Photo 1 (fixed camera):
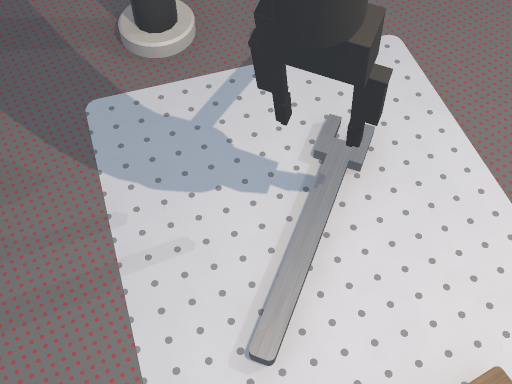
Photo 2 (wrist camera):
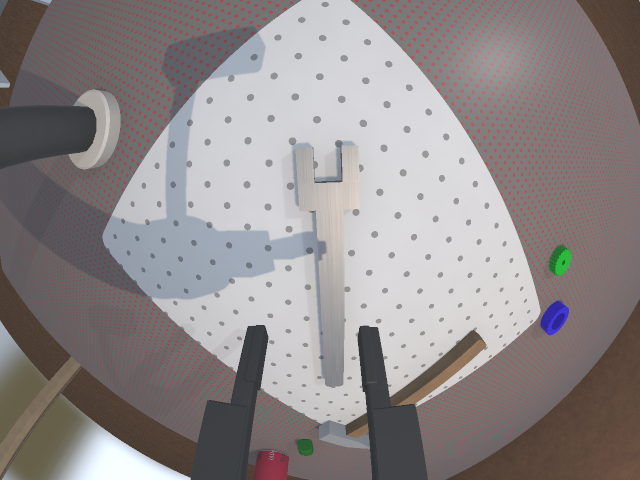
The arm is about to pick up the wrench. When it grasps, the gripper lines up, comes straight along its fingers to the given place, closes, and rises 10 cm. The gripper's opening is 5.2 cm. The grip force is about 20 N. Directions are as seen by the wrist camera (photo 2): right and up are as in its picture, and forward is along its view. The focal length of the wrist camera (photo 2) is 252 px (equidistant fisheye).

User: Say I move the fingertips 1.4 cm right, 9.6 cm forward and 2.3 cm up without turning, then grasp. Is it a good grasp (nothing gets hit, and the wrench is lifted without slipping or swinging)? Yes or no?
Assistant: Yes

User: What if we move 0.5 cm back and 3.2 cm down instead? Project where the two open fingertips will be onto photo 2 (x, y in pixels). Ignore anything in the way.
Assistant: (268, 382) and (357, 383)

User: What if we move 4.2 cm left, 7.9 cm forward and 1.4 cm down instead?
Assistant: (240, 312) and (297, 315)

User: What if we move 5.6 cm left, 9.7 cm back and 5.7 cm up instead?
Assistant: (31, 223) and (136, 213)

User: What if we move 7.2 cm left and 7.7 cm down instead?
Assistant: (182, 414) and (247, 427)

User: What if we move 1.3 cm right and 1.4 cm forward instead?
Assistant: (291, 324) and (374, 323)

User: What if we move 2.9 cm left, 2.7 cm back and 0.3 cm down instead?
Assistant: (201, 349) and (303, 358)

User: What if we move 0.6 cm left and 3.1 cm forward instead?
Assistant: (267, 315) and (342, 316)

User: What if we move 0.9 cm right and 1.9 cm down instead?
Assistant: (283, 361) and (371, 361)
